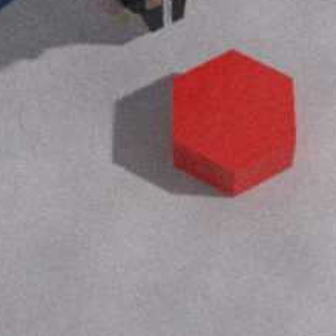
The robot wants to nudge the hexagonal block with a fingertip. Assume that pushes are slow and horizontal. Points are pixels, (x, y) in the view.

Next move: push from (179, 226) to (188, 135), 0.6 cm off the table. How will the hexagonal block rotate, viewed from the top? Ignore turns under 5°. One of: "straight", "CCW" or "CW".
CW
